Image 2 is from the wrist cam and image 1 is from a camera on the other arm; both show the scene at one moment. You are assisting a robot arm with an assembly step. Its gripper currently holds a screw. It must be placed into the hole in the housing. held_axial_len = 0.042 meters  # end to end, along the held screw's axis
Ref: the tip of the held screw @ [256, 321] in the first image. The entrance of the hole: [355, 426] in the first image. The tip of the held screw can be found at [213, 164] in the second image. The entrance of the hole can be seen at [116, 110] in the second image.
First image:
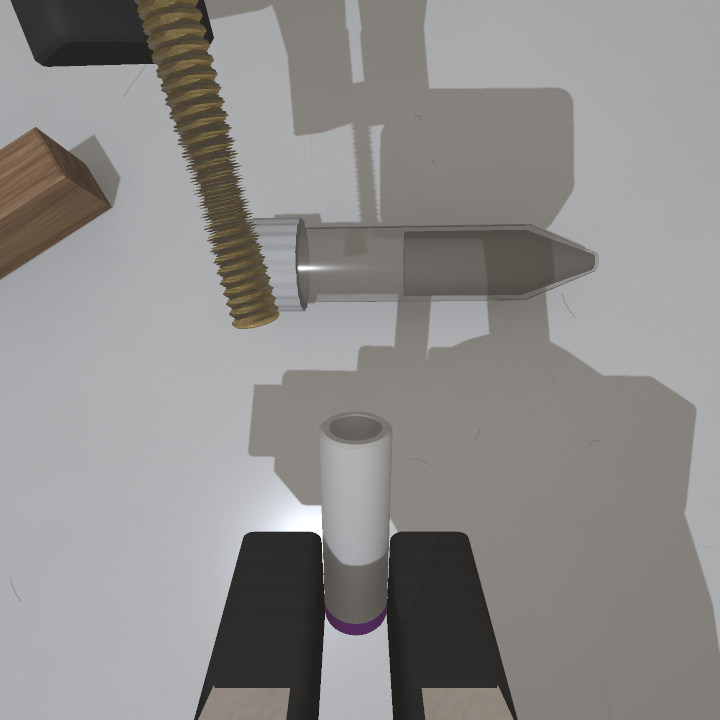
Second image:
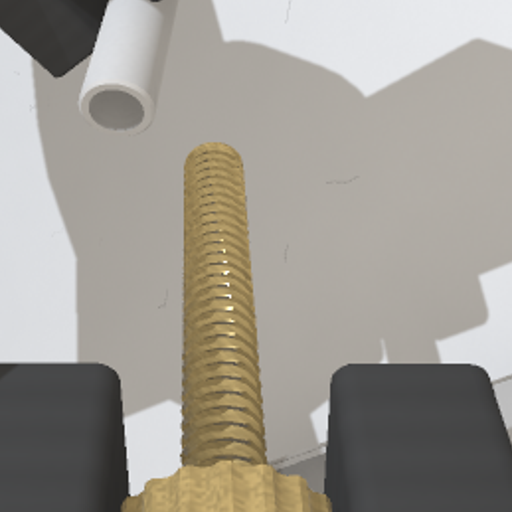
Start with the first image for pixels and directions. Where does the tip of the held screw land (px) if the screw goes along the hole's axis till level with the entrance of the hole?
[263, 407]
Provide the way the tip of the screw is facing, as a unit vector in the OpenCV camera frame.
[0.18, 0.91, 0.38]
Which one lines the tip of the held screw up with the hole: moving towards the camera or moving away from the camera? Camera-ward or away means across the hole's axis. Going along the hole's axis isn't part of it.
Towards
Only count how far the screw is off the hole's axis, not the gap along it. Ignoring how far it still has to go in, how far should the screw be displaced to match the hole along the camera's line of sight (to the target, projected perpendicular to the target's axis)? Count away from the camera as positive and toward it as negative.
-6.5 mm
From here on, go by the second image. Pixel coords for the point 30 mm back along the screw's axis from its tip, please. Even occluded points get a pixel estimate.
[222, 428]
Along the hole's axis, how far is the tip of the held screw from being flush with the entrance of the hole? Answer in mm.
11.8 mm
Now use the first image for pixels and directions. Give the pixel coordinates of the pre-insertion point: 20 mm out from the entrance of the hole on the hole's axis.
[355, 260]
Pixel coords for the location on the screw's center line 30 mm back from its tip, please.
[175, 32]
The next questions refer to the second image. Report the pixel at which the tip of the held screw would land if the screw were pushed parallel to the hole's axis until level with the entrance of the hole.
[223, 85]
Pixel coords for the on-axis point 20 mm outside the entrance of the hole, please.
[80, 251]
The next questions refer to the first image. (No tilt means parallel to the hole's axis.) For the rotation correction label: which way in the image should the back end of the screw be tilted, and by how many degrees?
Right, 10.7°
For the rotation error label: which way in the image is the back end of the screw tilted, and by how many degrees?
Left, 10.7°
